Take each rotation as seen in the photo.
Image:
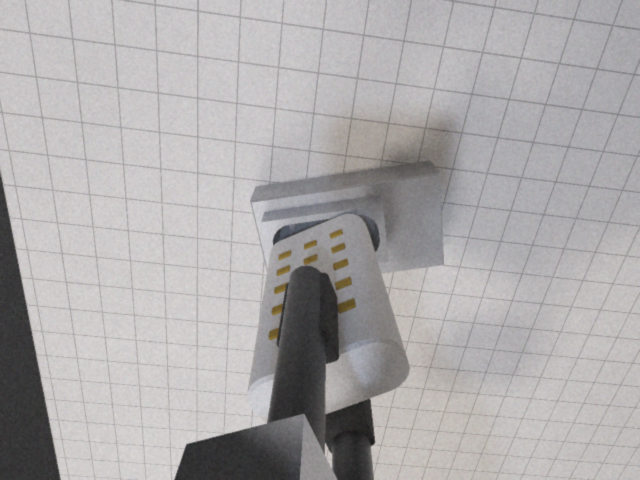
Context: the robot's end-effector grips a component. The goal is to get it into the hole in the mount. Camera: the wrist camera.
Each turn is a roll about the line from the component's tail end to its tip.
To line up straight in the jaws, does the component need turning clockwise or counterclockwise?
Clockwise
